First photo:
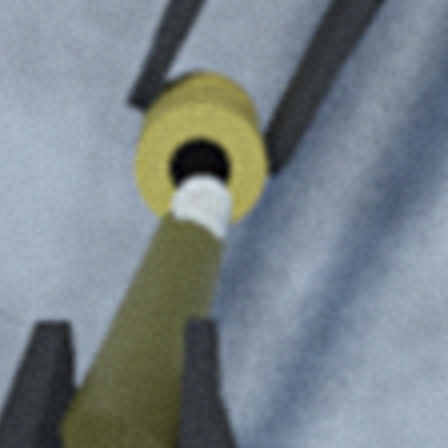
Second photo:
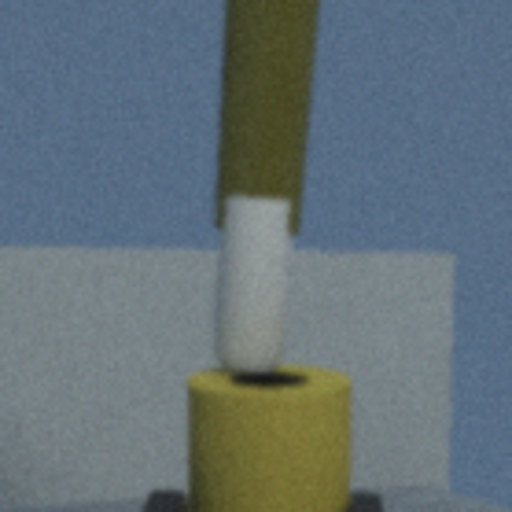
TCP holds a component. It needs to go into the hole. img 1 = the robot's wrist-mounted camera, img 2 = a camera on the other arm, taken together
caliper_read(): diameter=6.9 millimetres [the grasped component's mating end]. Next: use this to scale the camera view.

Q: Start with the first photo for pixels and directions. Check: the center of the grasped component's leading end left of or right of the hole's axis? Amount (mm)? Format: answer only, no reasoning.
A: Right, 0.5 mm

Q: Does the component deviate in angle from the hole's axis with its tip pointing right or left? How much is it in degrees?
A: Right, 5.8 degrees

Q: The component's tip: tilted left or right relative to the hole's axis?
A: Right

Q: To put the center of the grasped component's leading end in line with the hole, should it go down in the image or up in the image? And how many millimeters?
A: Up, 3.9 mm

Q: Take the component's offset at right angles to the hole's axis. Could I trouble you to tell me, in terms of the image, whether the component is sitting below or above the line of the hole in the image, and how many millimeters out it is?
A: Below, 3.9 mm

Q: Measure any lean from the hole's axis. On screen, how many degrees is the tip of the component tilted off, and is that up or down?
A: 2.7°, up

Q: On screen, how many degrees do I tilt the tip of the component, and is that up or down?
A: 2.7°, down
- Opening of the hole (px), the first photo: [200, 168]
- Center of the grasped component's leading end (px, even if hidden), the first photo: [204, 202]
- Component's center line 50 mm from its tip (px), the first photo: [147, 364]
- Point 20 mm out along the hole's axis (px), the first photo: [199, 211]
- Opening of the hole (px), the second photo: [269, 379]
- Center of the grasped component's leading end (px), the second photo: [247, 368]
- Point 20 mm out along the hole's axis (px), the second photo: [268, 159]
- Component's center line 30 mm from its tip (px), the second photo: [270, 40]
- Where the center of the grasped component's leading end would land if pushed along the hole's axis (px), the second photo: [247, 372]
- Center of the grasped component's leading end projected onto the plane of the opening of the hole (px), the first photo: [204, 201]
